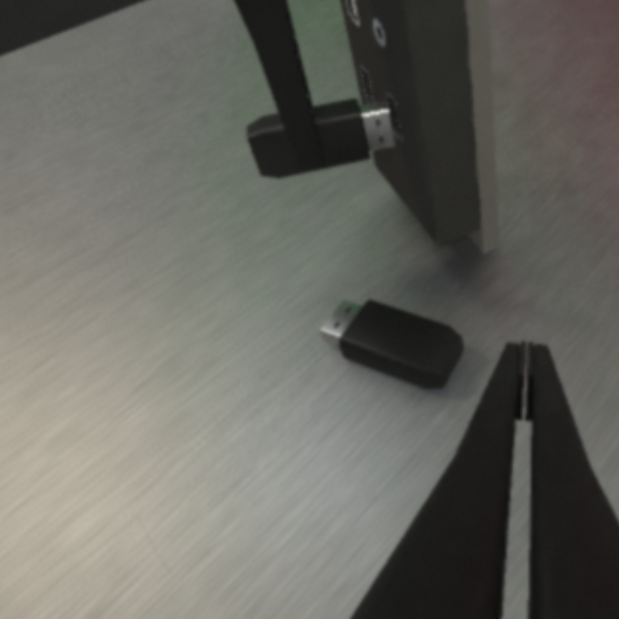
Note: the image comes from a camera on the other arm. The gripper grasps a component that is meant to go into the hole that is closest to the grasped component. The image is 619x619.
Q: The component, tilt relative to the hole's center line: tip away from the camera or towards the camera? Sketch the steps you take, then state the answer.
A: If it were straight, the component would be seen about 74° from end-on
It's seen about 86° from end-on
Its rear end leans 86 - 74 = 12° away from the camera, so its tip points towards the camera
So: Towards

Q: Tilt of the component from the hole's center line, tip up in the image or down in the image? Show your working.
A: Tip at [390, 123]
50 mm back along its center line: [254, 151]
If it were straight, that would be at [259, 170]
The difference has a component of 20.7 px up in the image
At about 2.88 px/mm, that's 20.7 / 2.88 = 7.2 mm
Its rear end leans asin(7.2 / 50) = 8° that way, so its tip points down in the image
So: Down
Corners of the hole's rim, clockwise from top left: [385, 92], [395, 102], [401, 141], [392, 131]
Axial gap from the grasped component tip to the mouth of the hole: 2.1 mm
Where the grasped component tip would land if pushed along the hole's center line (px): [395, 121]
